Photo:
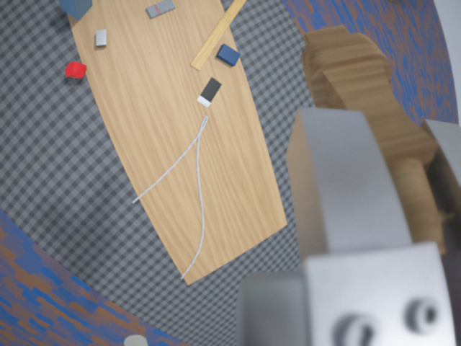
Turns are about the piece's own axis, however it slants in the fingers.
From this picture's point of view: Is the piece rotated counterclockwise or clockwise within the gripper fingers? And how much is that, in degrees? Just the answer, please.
Counterclockwise, 21°
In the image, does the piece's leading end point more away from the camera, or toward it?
Away
